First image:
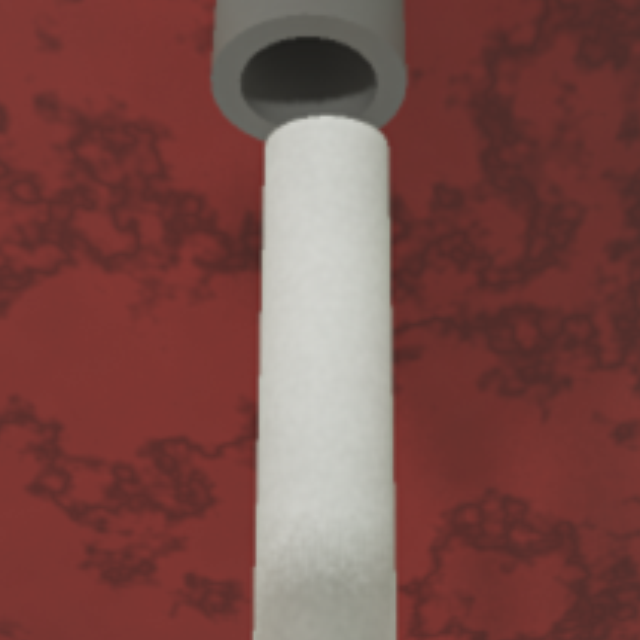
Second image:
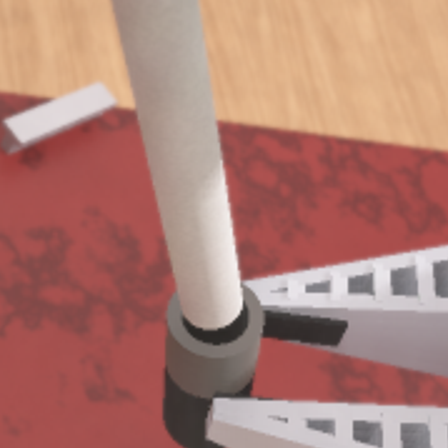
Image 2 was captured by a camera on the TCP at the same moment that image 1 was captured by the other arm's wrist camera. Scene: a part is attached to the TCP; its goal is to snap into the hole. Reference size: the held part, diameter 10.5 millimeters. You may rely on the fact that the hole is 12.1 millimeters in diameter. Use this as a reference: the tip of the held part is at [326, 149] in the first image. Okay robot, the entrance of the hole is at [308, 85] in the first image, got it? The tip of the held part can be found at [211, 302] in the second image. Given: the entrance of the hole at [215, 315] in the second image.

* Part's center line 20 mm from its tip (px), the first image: [325, 366]
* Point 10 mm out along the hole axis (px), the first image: [307, 175]
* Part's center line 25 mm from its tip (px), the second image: [195, 213]
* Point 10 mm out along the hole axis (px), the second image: [218, 283]
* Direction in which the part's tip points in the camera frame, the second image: [0.13, 0.61, 0.78]
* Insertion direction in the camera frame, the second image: [-0.02, 0.61, 0.79]
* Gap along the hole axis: 6 mm
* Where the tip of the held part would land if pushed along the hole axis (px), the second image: [209, 322]
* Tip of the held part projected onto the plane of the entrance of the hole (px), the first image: [327, 93]

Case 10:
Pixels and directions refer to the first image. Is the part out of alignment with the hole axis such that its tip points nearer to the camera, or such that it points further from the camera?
Nearer

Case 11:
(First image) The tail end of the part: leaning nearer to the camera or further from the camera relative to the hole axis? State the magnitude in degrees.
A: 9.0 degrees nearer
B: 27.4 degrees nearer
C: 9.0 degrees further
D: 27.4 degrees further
C

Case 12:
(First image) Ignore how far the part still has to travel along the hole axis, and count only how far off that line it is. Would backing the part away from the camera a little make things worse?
Yes

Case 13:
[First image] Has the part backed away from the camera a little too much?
Yes

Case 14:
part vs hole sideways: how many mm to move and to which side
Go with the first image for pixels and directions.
2 mm, left

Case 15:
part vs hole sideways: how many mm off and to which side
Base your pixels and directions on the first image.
2 mm, right

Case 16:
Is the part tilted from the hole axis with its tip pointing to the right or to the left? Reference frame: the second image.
Right
